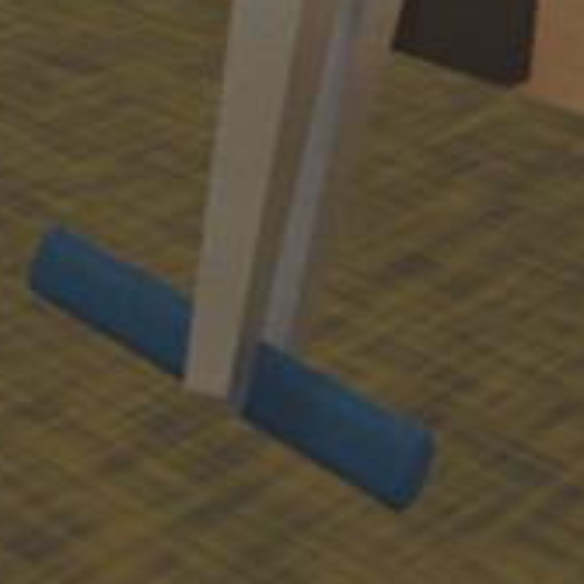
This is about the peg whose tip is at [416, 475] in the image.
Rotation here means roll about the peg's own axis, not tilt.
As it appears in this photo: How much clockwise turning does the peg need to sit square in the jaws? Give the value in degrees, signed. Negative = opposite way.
18
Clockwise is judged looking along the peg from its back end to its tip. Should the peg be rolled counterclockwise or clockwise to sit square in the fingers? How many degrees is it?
counterclockwise, 18 degrees
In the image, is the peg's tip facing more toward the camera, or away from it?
toward
